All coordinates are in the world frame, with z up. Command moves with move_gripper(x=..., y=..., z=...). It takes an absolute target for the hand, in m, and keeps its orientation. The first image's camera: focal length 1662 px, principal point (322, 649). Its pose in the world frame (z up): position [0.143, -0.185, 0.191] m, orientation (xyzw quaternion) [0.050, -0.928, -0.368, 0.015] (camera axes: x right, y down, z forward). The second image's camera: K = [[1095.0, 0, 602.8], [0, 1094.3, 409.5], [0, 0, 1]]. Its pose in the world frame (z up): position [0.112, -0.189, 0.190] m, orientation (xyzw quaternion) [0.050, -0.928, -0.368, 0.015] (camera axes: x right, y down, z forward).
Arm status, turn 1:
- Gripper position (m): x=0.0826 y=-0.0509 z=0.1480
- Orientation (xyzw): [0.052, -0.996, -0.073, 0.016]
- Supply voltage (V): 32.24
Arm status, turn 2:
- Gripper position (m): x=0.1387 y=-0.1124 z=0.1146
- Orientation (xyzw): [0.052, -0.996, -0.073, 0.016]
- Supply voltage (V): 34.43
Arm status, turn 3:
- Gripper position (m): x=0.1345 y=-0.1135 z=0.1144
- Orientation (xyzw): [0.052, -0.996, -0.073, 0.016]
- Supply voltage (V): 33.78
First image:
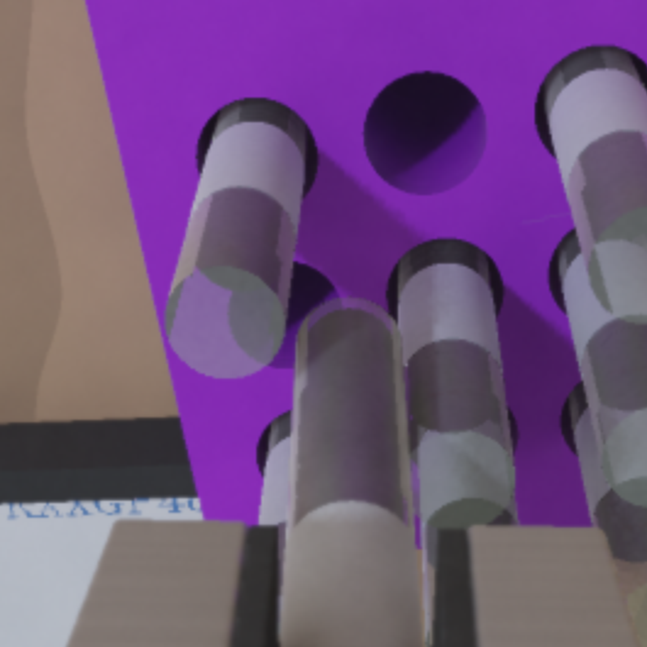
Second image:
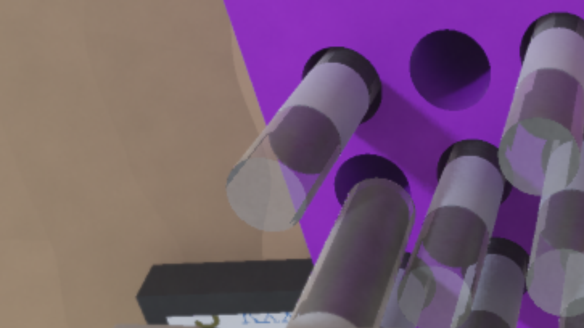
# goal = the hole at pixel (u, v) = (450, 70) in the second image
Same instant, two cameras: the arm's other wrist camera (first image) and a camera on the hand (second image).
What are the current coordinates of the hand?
x=0.1345 y=-0.1135 z=0.1144
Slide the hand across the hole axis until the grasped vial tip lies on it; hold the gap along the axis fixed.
move_gripper(x=0.1290, y=-0.1254, z=0.1129)
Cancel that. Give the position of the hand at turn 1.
x=0.0826 y=-0.0509 z=0.1480
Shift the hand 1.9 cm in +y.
move_gripper(x=0.1345, y=-0.0945, z=0.1144)
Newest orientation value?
[0.052, -0.996, -0.073, 0.016]
